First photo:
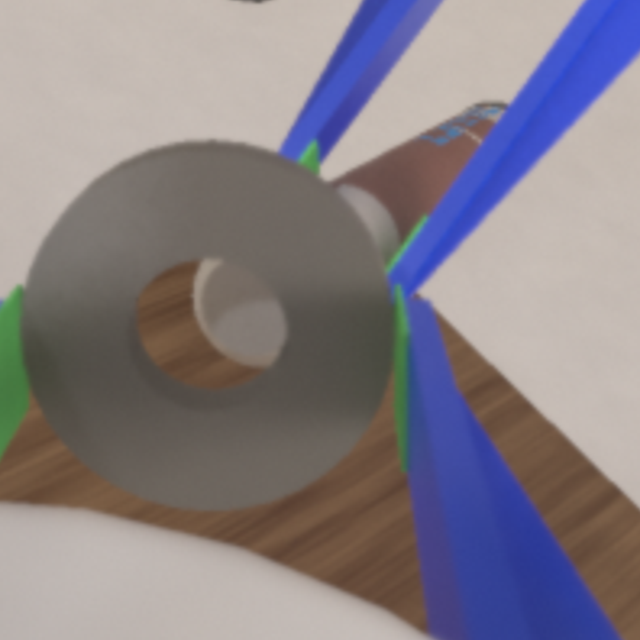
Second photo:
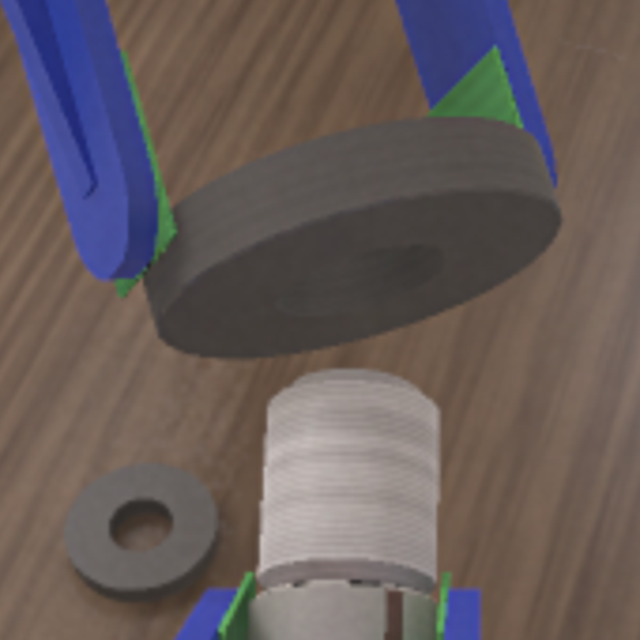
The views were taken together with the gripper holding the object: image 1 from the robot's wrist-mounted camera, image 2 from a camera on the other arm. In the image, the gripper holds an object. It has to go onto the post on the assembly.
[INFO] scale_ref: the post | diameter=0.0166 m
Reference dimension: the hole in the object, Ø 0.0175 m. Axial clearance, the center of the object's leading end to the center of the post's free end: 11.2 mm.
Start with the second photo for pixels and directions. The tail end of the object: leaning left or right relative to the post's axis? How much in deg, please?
Left, 18°
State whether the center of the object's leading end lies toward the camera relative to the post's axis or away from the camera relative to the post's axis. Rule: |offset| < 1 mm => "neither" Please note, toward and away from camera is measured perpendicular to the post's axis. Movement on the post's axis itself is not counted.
Toward
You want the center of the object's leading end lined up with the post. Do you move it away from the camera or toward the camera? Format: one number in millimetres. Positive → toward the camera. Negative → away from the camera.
-2
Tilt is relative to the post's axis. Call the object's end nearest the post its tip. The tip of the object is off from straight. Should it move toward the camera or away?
toward
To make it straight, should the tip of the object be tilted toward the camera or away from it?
The tip should be tilted 8° toward the camera.
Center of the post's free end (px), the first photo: (247, 306)
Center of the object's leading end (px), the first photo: (212, 317)
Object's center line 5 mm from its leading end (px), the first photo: (209, 330)
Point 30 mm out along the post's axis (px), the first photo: (133, 381)
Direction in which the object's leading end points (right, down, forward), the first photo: [0.01, -0.23, 0.97]
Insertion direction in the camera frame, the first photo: [0.35, -0.20, 0.91]
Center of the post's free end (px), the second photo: (354, 394)
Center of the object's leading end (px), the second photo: (363, 282)
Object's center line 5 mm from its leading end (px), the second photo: (349, 235)
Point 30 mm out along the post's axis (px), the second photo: (365, 125)
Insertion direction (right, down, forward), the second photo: [-0.01, 0.94, -0.33]
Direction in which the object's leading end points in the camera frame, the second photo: [0.29, 0.94, -0.16]
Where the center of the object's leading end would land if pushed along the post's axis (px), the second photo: (359, 387)
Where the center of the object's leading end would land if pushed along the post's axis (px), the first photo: (250, 292)
